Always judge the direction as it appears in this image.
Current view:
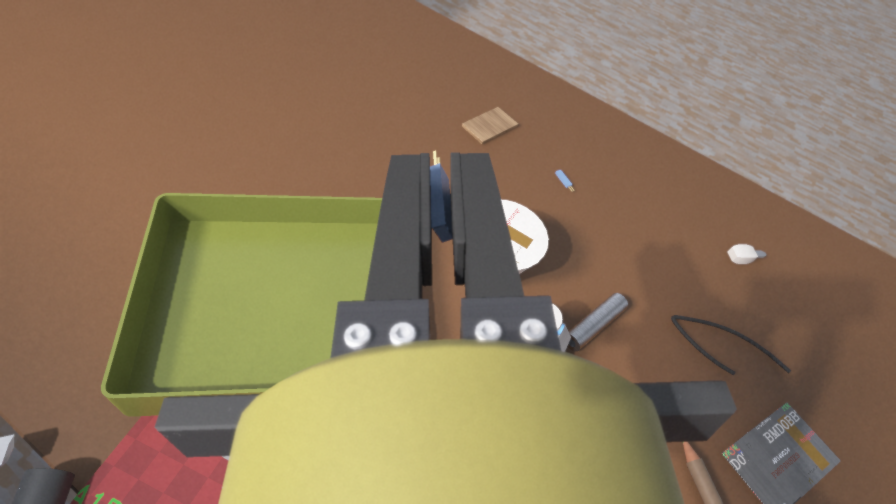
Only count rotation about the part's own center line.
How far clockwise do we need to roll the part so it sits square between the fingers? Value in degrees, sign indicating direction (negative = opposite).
22.4
